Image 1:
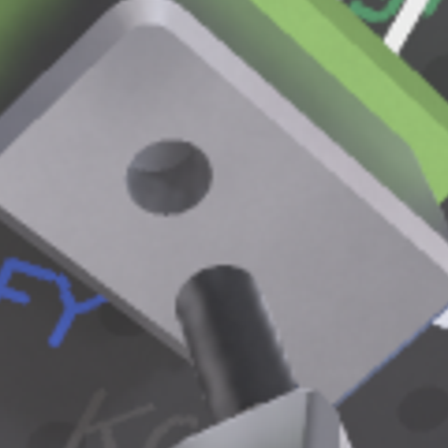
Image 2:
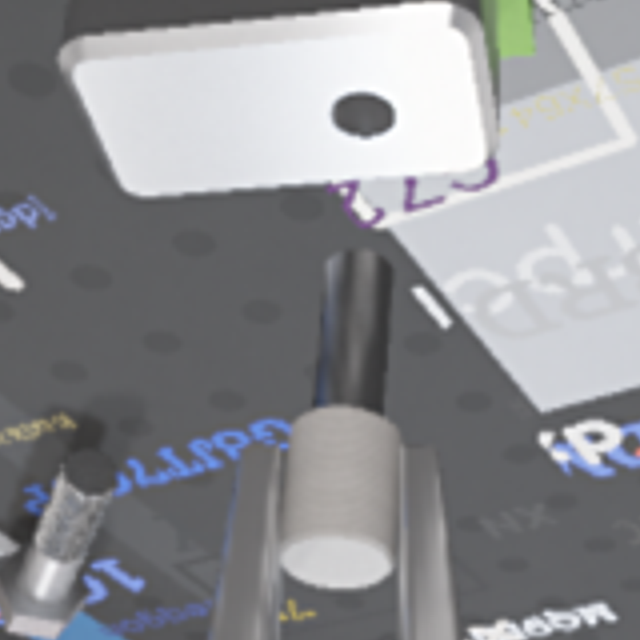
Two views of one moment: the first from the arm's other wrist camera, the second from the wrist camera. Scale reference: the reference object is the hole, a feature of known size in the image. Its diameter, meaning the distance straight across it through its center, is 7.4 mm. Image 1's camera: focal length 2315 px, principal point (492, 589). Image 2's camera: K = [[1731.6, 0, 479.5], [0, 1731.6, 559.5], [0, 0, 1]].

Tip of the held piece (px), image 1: (218, 302)
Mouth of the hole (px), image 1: (169, 178)
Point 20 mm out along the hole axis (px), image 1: (210, 310)
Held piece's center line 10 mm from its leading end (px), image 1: (246, 378)
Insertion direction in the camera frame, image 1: [-0.26, -0.64, 0.72]
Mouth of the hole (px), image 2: (363, 115)
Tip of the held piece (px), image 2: (359, 270)
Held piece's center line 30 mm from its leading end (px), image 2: (338, 532)
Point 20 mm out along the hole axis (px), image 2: (358, 266)
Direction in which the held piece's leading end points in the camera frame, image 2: [0.03, -0.88, 0.47]
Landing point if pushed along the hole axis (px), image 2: (365, 121)
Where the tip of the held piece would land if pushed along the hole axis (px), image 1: (176, 171)
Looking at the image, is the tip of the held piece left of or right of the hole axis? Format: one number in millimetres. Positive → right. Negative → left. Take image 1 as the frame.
0.8
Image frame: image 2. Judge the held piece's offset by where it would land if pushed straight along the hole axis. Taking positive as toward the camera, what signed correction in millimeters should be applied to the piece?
+0.9 mm
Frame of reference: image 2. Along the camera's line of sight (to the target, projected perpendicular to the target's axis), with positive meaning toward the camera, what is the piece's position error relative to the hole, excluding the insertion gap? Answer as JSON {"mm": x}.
{"mm": -0.9}
